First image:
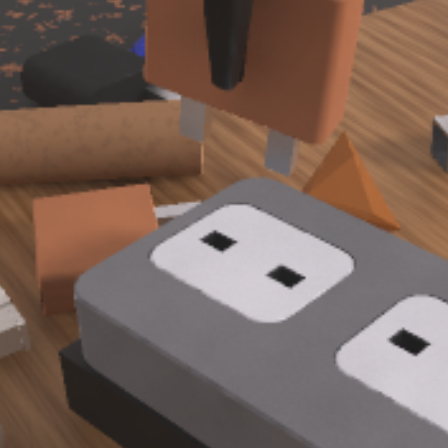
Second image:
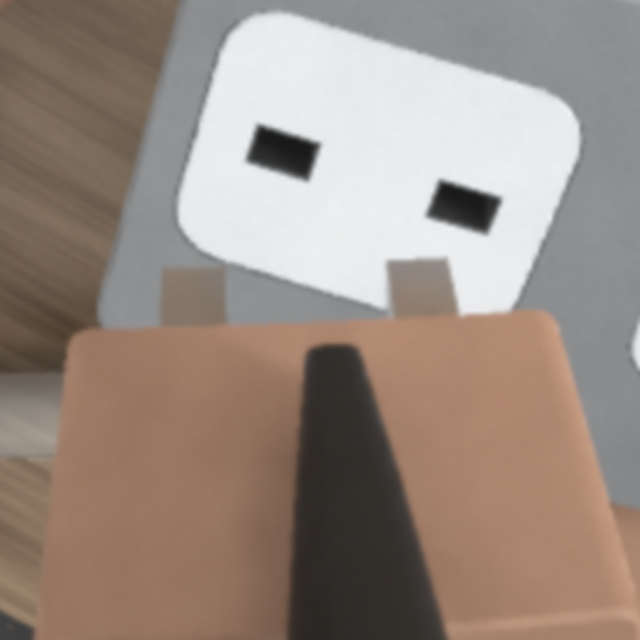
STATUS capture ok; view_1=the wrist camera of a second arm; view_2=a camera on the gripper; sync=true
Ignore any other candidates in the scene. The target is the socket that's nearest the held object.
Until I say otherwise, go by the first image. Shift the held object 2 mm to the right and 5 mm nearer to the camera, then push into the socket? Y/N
No. Swing the held object's rear end 7 degrees to the left and 9 degrees further from the camera, pivoting on its tip. Turn it 16 degrees clockwise, as seen from its rear end. Then make that move, and push it straight in.

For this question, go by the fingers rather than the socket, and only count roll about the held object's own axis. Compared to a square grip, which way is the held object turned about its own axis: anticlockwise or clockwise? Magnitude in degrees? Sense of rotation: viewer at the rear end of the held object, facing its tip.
0 degrees
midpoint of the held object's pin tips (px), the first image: [236, 151]
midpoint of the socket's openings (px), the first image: [251, 258]
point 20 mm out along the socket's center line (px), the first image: [248, 186]
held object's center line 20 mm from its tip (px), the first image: [244, 80]
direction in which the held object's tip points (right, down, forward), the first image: [-0.05, 0.65, 0.76]
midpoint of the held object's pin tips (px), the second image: [305, 276]
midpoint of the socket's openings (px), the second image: [373, 180]
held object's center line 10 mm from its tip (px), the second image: [310, 340]
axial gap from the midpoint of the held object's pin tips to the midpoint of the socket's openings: 26 mm
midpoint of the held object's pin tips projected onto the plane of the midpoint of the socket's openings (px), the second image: [334, 153]
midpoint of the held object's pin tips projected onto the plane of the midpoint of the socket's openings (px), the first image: [240, 246]
